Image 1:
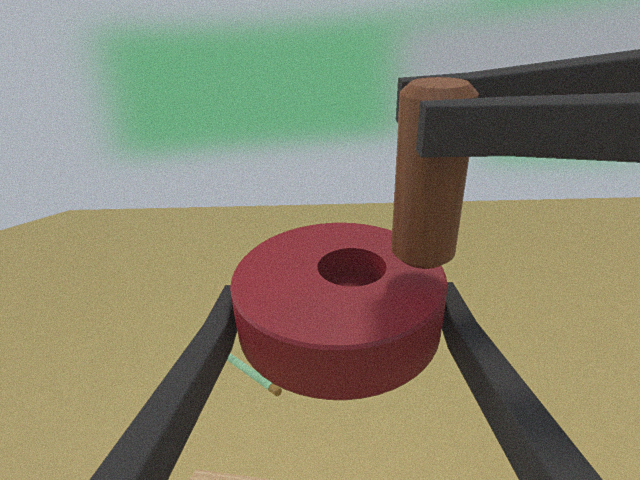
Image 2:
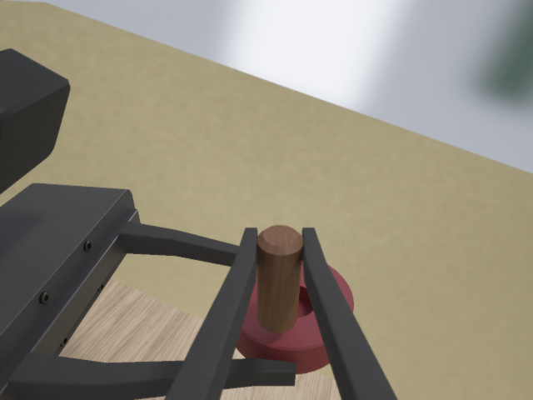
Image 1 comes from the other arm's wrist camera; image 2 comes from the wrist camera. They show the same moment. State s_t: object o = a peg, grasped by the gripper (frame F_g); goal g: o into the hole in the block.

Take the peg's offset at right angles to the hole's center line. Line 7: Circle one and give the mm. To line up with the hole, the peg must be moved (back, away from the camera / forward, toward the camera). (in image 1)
Back, away from the camera, 4.2 mm

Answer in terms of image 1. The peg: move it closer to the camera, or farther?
Farther

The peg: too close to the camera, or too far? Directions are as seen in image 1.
Too close

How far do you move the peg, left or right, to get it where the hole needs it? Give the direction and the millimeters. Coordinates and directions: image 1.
17.5 mm left
